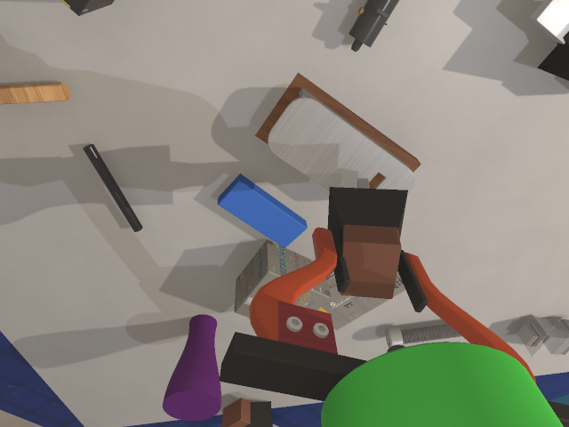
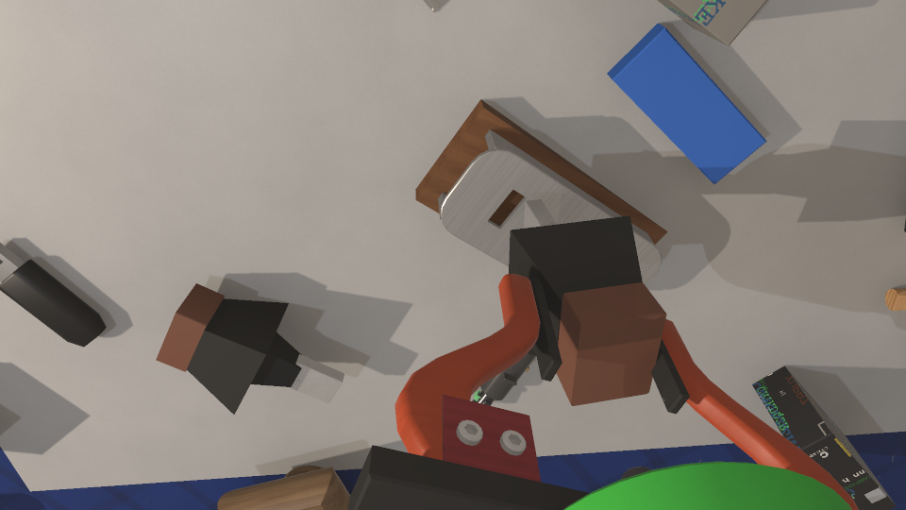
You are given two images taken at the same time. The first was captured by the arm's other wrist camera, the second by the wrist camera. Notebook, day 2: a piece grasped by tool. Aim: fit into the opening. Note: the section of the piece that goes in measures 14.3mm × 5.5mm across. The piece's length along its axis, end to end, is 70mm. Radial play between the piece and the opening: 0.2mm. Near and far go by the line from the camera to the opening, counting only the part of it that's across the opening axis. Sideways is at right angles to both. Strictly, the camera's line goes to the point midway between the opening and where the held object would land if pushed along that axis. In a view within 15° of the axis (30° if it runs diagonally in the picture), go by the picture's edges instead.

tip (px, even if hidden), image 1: (362, 189)
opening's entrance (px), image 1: (373, 184)
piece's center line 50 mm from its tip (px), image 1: (366, 242)
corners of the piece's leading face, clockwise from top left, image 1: (358, 178), (368, 178), (365, 200), (356, 200)
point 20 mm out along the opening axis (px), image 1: (381, 202)
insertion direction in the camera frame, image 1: [0.01, -0.53, 0.85]
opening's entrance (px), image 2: (506, 209)
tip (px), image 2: (531, 218)
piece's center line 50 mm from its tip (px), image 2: (586, 310)
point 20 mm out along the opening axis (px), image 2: (515, 240)
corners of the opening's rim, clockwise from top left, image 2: (513, 189), (526, 197), (500, 229), (487, 221)
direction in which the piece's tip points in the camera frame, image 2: [-0.19, -0.54, 0.82]
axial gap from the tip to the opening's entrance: 6.3 mm
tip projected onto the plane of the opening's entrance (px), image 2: (528, 209)
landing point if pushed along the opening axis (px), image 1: (360, 184)

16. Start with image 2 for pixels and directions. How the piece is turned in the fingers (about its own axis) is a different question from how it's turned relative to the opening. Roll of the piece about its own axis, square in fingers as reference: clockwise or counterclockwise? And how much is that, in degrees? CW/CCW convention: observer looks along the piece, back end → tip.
counterclockwise, 22°

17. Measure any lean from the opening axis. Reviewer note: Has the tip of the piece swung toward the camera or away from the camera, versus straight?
The tip has swung 3° toward the camera.

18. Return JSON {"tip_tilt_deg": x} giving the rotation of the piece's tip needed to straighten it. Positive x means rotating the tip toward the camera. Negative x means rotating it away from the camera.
{"tip_tilt_deg": -3}

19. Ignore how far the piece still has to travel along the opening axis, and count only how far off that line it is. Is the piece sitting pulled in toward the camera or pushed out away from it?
Pushed out away from the camera, 2.5 mm.

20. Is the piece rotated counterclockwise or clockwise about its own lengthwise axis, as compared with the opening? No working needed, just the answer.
counterclockwise

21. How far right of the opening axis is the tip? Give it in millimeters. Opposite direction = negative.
7.1

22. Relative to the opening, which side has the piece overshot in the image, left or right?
Right

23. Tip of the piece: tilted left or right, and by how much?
Left by 7°

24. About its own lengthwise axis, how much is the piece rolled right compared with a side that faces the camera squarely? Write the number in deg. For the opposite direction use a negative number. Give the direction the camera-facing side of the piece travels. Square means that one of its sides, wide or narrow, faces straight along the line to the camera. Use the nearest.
29

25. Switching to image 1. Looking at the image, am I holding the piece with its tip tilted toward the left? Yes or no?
No
